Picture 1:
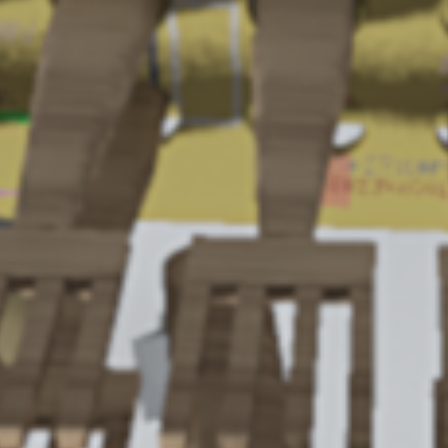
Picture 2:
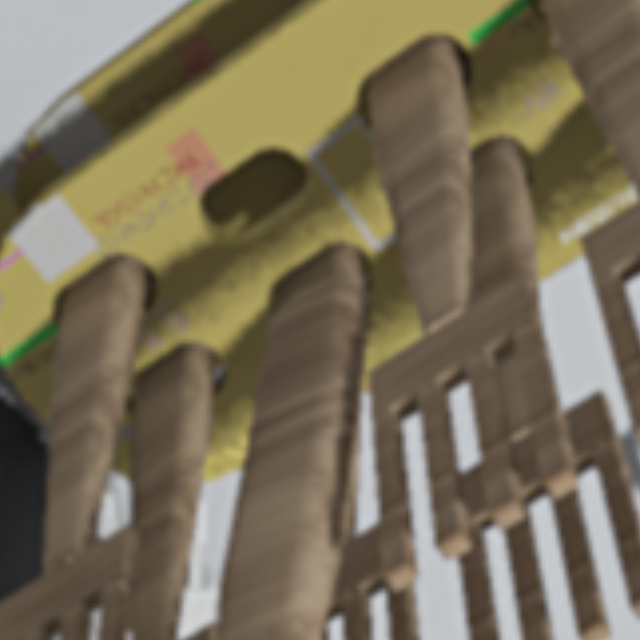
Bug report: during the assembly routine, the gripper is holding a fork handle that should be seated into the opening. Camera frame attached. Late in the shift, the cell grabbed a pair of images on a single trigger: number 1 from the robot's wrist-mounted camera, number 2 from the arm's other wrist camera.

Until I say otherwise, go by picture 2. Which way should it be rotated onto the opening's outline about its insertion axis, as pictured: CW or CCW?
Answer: CCW

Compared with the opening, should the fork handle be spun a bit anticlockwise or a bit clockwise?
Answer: anticlockwise

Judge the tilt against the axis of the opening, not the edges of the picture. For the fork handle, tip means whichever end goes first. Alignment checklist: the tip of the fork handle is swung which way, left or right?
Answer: right

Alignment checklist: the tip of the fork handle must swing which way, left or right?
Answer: left

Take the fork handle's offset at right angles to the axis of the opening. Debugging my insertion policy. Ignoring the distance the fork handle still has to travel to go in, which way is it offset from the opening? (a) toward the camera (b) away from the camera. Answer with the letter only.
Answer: a

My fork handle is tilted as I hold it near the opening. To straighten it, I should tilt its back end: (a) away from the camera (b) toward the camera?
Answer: b
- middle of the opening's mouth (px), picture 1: (307, 122)
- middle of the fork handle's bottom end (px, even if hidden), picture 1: (213, 257)
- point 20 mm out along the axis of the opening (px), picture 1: (302, 189)
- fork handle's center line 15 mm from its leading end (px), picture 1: (221, 319)
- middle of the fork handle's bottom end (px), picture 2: (323, 296)
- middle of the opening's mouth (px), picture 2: (253, 196)
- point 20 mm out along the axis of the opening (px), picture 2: (252, 263)
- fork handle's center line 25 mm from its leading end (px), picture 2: (303, 419)
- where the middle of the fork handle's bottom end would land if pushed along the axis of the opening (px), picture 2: (317, 157)
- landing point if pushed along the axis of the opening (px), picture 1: (234, 116)
